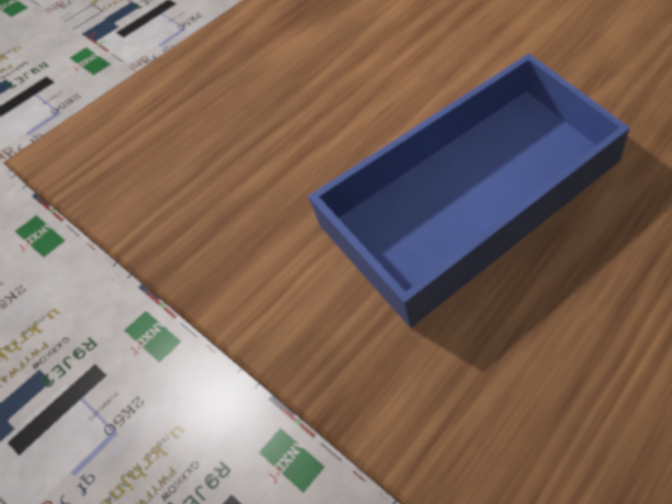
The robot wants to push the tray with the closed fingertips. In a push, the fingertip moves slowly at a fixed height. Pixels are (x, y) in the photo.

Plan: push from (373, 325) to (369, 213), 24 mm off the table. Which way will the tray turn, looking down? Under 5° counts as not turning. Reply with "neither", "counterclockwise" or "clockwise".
clockwise
